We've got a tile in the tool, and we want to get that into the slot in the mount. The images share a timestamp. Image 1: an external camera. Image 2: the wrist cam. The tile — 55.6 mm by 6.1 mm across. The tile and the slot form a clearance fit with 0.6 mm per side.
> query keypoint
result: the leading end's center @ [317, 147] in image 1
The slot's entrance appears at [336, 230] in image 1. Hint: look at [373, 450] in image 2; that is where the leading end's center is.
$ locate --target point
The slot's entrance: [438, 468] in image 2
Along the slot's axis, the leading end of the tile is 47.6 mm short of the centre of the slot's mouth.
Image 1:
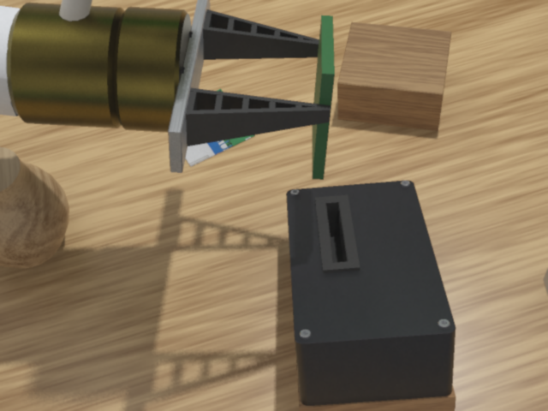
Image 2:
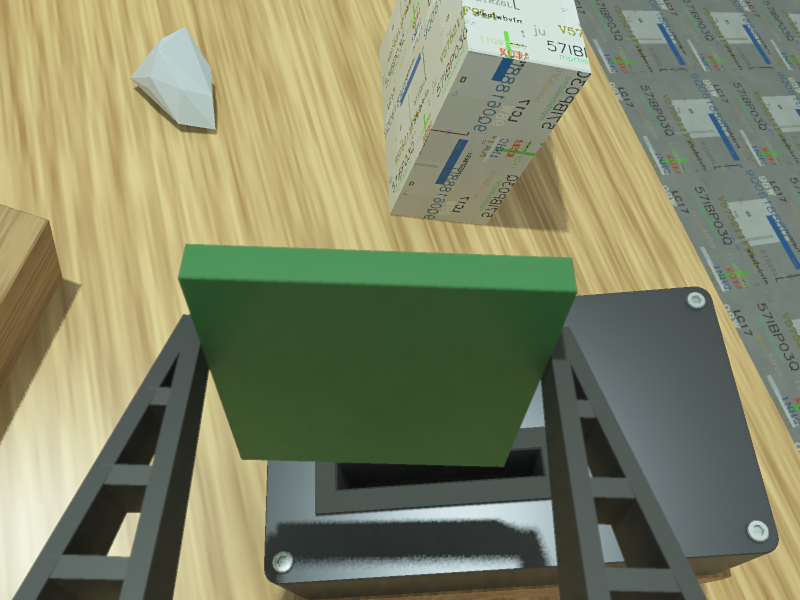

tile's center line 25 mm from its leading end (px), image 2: [375, 396]
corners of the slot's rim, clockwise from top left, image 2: [336, 462], [540, 448], [544, 474], [337, 489]
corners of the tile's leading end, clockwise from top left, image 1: [312, 117], [322, 117], [323, 180], [311, 179]
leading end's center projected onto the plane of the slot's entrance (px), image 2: [392, 497]
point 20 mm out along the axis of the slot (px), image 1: [334, 201]
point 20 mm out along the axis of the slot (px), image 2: [436, 448]
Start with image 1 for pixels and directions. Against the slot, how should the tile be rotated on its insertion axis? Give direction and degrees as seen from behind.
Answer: Anticlockwise 3°
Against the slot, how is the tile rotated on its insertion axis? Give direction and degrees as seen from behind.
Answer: Clockwise 3°
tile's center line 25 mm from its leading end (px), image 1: [321, 109]
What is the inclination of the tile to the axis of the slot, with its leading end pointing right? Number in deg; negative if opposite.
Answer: -7
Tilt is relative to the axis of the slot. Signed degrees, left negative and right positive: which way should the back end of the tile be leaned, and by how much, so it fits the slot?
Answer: -7°
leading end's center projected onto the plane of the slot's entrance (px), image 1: [322, 217]
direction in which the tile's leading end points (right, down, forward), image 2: [-0.04, 0.57, 0.82]
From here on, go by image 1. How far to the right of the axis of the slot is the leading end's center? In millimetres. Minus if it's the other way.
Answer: -8
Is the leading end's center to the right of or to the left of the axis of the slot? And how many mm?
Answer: 8 mm left
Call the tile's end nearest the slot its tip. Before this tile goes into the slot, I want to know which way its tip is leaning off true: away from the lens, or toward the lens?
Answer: Away from the lens
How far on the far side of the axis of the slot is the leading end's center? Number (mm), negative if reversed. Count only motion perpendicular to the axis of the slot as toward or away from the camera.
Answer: 13
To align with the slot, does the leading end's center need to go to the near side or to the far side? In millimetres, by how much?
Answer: 13 mm to the near side
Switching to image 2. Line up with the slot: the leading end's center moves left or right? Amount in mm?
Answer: 13 mm right
